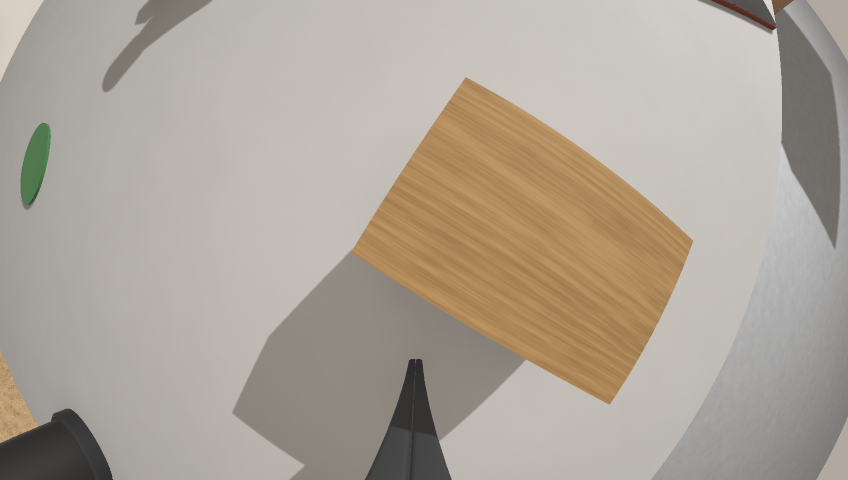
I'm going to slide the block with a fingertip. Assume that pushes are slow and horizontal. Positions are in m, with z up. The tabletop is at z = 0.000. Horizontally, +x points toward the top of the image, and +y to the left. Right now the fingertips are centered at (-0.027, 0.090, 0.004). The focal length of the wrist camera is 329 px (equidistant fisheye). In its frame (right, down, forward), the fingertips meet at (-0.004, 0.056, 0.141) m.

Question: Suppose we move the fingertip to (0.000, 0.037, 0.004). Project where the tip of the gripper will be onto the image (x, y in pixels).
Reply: (532, 303)

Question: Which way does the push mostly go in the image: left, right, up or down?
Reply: right

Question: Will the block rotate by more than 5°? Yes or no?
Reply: Yes
